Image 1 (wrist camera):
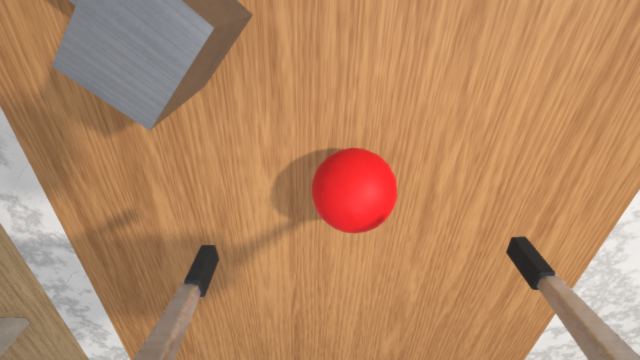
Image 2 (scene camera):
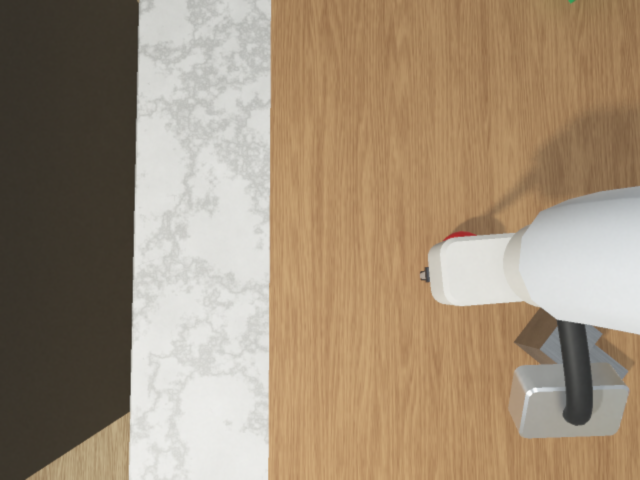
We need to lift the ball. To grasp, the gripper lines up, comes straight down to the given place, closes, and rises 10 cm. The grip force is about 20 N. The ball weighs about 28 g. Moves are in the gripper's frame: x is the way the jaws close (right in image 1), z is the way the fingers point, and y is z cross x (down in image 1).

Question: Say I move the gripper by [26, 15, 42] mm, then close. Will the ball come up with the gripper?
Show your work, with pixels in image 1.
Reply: Open fingertips: [302, 211] and [510, 205]
Their height above the table: 40 mm
Way in: clear.
The fingers overlap it by 5 mm from their tips.
They meet a corner or a slope.
That's too steep for friction to hold.
Answer: No.
